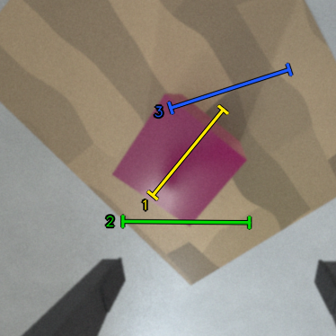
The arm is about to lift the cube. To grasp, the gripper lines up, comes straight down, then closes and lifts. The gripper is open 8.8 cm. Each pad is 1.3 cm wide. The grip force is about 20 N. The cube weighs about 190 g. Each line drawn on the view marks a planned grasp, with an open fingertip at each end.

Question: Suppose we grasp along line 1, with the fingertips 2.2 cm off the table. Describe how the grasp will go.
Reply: It's held firmly, and lifts cleanly.
